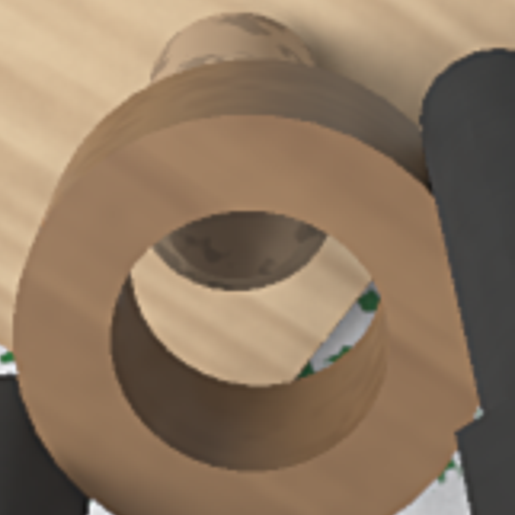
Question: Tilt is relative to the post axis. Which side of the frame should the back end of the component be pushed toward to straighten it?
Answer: Right

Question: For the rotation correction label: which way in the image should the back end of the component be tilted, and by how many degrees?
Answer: Right, 3°

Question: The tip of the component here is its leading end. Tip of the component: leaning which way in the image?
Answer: Right

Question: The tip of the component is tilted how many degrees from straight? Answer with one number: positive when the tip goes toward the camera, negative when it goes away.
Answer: -5°

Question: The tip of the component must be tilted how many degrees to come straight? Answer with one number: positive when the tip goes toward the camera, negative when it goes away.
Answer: +5°

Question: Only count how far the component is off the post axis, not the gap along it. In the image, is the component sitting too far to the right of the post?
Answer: Yes

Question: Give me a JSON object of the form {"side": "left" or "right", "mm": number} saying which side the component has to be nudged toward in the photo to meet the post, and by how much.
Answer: {"side": "left", "mm": 2}

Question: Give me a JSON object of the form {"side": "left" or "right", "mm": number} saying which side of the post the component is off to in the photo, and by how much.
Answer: {"side": "right", "mm": 2}
